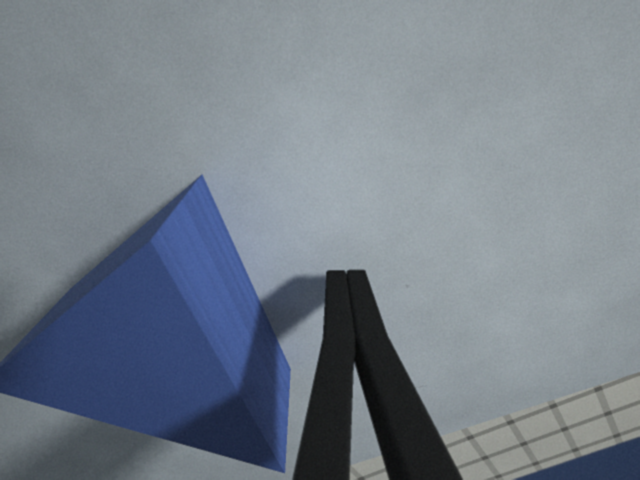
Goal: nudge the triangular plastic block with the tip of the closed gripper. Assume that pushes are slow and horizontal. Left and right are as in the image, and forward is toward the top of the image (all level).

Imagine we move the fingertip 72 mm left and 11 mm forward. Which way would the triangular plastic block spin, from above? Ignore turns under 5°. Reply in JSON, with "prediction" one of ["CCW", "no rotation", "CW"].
{"prediction": "CCW"}

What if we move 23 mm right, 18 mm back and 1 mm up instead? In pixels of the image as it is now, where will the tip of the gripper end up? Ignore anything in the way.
(412, 327)

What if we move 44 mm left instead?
(204, 286)

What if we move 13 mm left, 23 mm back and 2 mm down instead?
(304, 335)

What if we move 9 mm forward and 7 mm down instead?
(344, 247)

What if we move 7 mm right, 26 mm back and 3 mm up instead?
(363, 352)

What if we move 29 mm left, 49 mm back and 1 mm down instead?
(264, 390)
